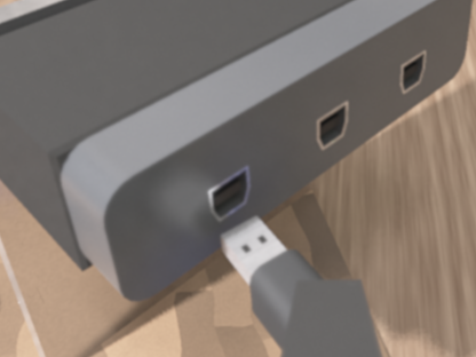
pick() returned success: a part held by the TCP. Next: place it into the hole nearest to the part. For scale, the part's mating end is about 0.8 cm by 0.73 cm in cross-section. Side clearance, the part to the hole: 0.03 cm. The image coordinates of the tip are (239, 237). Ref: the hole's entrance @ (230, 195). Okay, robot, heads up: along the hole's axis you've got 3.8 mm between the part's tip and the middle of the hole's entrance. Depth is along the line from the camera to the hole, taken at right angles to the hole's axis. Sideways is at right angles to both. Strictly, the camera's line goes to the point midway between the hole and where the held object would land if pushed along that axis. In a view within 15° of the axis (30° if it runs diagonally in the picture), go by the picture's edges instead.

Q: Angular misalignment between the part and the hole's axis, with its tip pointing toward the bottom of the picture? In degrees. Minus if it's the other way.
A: -9

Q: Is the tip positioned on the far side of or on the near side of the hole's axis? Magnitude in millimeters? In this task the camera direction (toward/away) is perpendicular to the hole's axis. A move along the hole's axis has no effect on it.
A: 6 mm to the far side

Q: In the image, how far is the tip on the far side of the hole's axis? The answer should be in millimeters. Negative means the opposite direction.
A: 6

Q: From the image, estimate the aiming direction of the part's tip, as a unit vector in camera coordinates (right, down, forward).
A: [-0.58, -0.44, 0.68]

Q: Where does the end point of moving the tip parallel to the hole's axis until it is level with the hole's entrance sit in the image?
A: (227, 227)

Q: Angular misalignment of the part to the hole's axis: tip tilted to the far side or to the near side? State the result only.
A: far side

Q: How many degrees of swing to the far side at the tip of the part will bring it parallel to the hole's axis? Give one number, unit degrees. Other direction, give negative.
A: -3

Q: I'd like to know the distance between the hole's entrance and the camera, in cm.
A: 12.9 cm

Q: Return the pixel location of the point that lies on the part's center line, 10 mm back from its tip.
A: (268, 272)
